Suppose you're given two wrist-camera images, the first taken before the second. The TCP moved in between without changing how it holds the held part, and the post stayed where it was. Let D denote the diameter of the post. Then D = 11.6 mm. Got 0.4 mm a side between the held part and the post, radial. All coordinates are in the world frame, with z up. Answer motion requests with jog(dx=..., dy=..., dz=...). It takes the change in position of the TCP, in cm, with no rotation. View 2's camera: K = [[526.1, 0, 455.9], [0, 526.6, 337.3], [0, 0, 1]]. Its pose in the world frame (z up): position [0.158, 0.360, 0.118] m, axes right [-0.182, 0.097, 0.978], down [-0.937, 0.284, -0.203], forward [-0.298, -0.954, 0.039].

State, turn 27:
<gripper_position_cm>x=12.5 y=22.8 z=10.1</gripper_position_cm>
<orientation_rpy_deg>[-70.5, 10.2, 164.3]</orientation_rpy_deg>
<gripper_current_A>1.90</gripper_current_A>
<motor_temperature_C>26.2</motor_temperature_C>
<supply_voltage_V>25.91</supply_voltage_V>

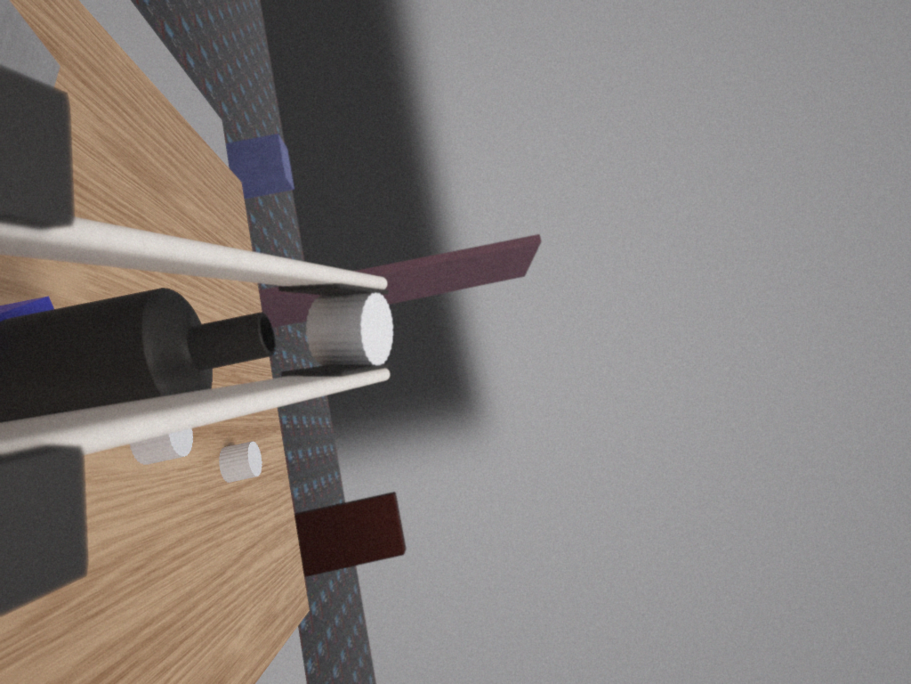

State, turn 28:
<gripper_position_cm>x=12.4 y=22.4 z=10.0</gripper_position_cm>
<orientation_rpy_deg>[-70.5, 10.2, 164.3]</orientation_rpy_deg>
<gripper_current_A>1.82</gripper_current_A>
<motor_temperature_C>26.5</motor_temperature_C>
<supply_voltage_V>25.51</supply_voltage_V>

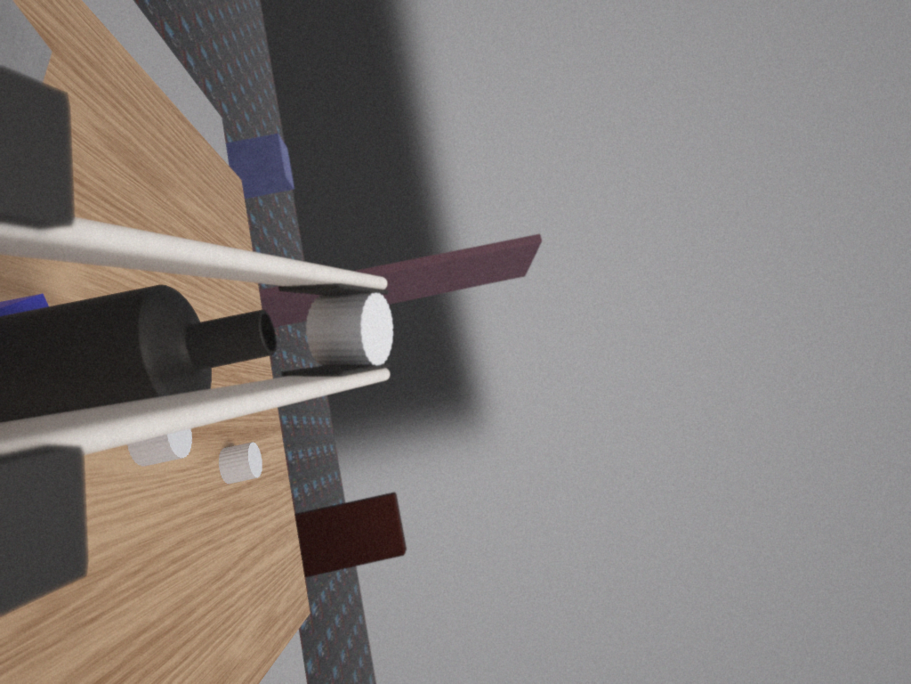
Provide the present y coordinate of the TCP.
22.4 cm

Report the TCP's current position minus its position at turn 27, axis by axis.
x=-0.1 y=-0.4 z=-0.1
